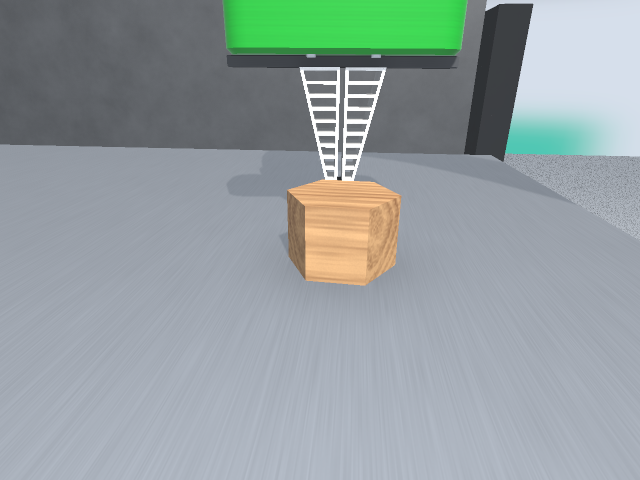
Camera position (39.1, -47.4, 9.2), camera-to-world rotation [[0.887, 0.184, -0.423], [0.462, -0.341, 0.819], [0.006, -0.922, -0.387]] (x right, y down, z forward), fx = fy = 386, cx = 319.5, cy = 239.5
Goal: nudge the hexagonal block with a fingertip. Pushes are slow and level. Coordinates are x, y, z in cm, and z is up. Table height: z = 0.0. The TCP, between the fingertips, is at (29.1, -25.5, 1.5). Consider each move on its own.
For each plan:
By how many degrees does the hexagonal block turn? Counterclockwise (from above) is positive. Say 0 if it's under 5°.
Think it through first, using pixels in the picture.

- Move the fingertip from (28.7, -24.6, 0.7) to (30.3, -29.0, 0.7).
Center of mass: (341, 228)
Path: (338, 212) to (330, 238)
Looking along the push, its line passes 0.7 cm right of the center of mass.
Pushing on the right turns it counterclockwise.
Answer: 9

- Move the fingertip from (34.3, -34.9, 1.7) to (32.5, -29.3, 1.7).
Center of mass: (341, 228)
Path: (356, 286) to (365, 231)
Looking along the push, its line passes 1.2 cm right of the center of mass.
Pushing on the right turns it counterclockwise.
Answer: 25
